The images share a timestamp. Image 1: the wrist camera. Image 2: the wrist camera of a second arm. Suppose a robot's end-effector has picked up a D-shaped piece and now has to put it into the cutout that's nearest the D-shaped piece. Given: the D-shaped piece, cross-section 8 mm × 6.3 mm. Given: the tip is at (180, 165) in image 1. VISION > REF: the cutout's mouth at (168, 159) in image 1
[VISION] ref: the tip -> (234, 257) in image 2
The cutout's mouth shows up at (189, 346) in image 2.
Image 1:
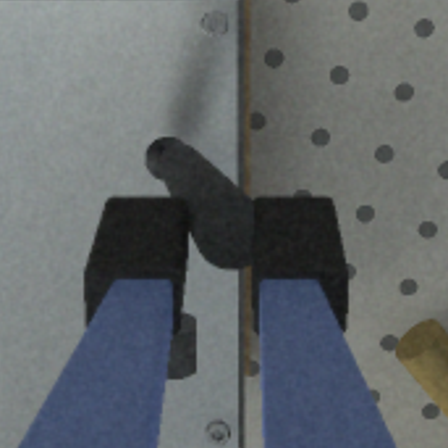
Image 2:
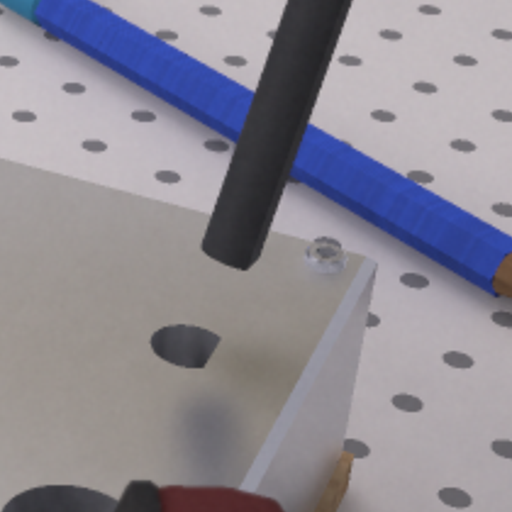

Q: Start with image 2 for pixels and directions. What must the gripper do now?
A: Tilt the D-shaped piece's tail end 10° to the left and 14° nearer to the camera, pivoting on its tip. Shift the D-shaped piece 3.6 mm to the left and 2.4 mm nearer to the camera. Then slide it straight in.
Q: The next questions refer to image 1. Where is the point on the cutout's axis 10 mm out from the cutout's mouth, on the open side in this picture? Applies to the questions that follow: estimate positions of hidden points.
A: (165, 178)
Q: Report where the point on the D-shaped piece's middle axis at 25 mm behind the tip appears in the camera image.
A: (190, 178)
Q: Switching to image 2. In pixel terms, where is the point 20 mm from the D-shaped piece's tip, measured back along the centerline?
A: (289, 102)
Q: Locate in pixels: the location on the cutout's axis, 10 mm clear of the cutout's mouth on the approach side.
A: (198, 277)
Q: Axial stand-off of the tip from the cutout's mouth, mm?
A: 12.0 mm
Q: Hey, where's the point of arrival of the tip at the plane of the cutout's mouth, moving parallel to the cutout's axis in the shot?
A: (221, 340)
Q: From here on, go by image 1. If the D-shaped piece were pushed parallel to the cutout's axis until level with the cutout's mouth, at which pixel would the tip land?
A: (184, 143)
